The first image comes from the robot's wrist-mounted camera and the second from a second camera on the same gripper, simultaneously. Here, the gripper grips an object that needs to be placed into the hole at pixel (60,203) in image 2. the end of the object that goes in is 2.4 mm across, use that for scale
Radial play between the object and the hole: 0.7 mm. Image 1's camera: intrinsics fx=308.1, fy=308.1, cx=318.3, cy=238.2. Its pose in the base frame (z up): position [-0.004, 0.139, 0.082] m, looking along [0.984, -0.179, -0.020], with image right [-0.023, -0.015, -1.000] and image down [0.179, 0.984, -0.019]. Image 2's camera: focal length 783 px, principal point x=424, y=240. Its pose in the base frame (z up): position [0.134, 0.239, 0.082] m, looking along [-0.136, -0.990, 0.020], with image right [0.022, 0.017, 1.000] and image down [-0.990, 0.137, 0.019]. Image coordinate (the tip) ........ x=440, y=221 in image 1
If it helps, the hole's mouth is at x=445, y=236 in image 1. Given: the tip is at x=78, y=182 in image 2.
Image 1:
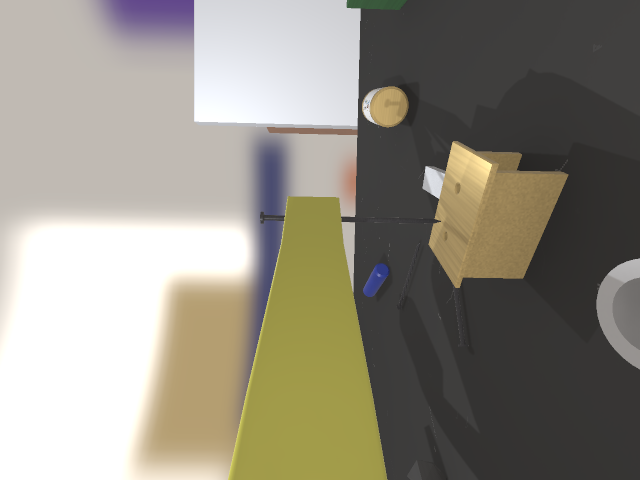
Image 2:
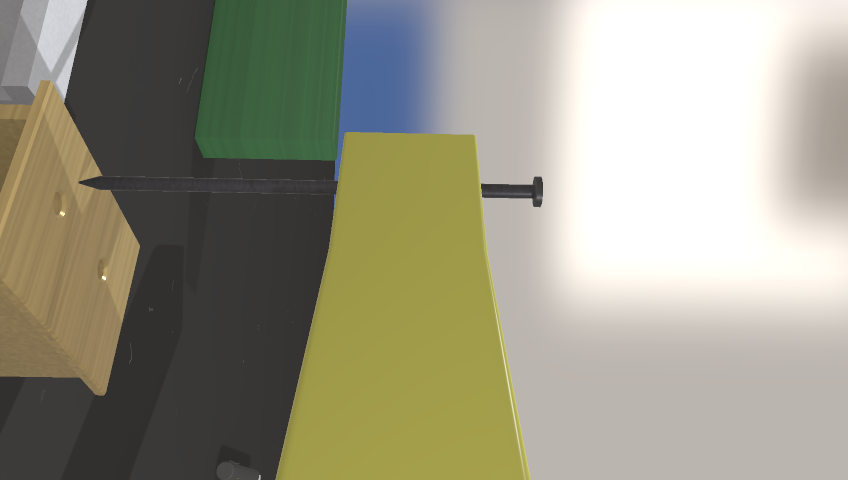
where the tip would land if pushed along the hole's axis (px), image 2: x=78, y=182
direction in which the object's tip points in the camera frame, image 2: [-1.00, -0.02, -0.02]
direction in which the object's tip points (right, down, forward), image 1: [1.00, 0.02, 0.02]
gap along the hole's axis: 0.2 mm
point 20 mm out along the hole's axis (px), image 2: x=186, y=206
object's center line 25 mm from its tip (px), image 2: x=229, y=185
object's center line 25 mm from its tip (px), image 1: x=383, y=220
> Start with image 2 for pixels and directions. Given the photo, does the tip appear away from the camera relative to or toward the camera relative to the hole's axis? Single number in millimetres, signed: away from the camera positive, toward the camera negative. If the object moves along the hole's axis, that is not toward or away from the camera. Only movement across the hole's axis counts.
6.8
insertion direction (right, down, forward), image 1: [1.00, 0.02, 0.02]
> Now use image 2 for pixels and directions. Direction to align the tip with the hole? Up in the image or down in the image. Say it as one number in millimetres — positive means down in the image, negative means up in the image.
3.5
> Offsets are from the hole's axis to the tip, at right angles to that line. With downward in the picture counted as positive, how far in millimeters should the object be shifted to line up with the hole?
+3.5 mm
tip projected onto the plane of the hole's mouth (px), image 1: x=441, y=221
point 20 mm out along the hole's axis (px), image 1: x=397, y=235
